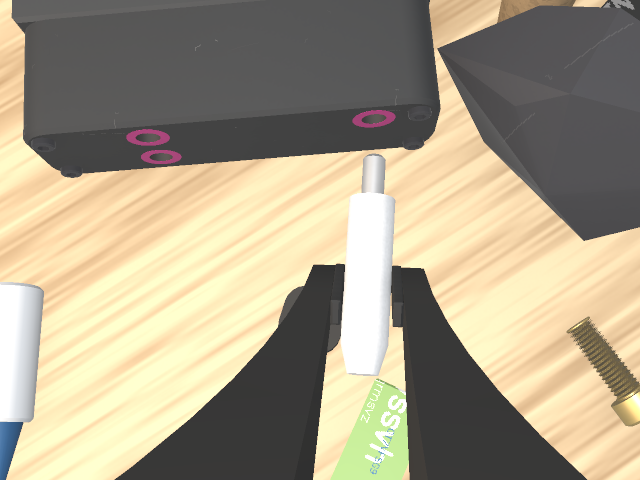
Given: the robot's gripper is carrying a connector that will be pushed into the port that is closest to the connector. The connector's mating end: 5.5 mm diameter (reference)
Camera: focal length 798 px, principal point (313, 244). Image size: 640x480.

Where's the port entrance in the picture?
(373, 118)
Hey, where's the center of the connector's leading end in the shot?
(374, 156)
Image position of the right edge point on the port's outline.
(386, 117)
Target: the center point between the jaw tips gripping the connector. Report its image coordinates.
(368, 275)
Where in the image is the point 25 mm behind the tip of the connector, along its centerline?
(369, 256)
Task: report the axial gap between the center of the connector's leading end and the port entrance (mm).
8.3
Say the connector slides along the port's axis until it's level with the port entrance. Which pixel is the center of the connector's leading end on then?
(371, 124)
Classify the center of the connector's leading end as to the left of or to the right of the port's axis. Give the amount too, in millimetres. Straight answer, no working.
0.7 mm left
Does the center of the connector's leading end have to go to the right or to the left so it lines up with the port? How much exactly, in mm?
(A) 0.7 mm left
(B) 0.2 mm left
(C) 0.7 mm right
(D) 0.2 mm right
C
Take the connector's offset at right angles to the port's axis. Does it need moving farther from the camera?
No.
